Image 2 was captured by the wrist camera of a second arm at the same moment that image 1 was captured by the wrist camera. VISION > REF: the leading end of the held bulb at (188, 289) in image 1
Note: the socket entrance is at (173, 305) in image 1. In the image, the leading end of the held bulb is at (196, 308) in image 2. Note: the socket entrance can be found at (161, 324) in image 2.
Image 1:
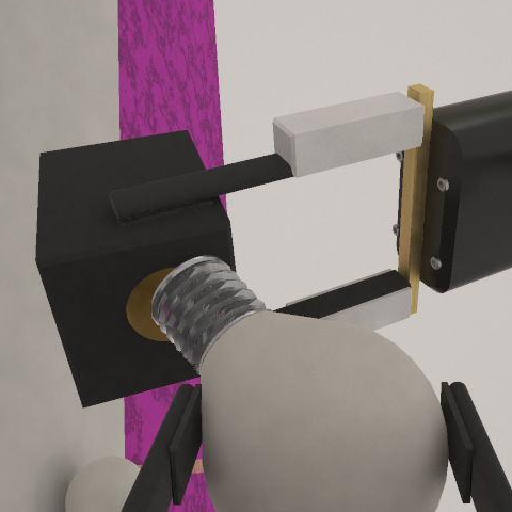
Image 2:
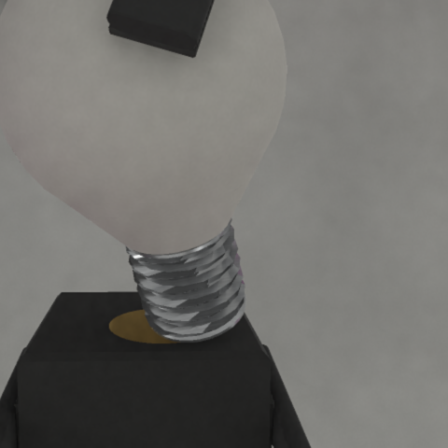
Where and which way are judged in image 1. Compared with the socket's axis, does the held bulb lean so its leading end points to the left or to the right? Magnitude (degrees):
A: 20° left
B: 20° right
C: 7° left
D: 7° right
A
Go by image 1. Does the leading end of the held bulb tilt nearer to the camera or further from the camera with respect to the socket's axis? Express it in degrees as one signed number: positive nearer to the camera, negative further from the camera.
16
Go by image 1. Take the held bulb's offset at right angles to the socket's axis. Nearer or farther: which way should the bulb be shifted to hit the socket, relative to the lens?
Farther
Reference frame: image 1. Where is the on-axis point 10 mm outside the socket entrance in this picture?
(179, 326)
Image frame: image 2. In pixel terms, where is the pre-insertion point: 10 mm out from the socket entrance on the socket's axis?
(161, 286)
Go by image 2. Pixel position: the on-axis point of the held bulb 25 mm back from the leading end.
(175, 224)
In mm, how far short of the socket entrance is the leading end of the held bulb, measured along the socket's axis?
5 mm
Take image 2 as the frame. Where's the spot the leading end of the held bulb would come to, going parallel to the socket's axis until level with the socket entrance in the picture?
(196, 330)
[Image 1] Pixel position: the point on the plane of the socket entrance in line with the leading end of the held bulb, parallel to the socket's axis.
(185, 278)
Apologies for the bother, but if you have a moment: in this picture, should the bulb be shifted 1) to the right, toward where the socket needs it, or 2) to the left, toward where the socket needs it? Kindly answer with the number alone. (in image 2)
2
